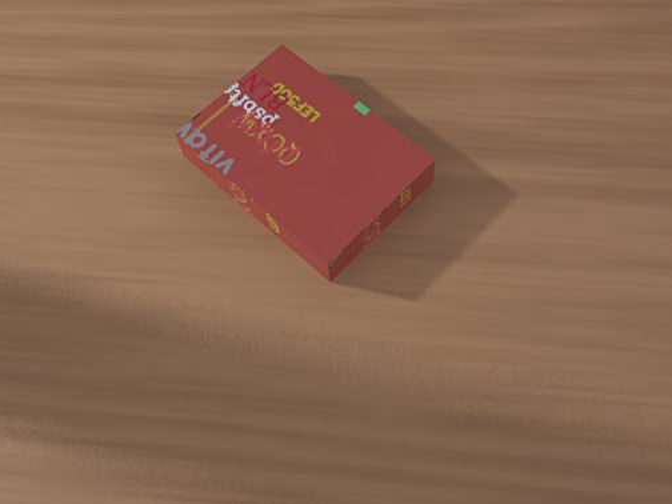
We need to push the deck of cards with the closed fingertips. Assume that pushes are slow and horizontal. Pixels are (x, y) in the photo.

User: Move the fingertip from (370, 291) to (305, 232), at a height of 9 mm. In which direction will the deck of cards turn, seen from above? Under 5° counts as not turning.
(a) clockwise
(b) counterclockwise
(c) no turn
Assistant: a
